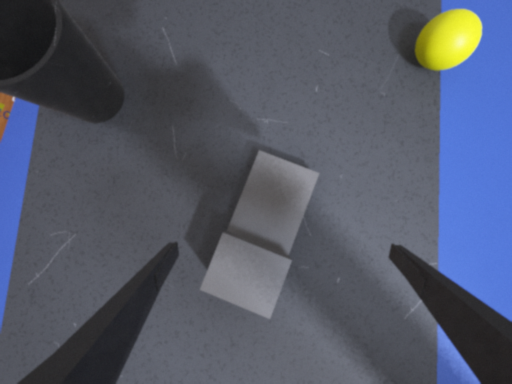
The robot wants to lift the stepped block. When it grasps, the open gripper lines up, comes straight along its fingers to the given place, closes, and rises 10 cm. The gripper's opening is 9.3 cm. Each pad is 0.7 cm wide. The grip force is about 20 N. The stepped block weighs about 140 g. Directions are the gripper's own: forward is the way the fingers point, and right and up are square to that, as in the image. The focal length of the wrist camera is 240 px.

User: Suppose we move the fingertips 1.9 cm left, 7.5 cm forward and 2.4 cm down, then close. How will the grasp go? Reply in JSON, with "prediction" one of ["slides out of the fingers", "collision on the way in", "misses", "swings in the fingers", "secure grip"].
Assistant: {"prediction": "slides out of the fingers"}
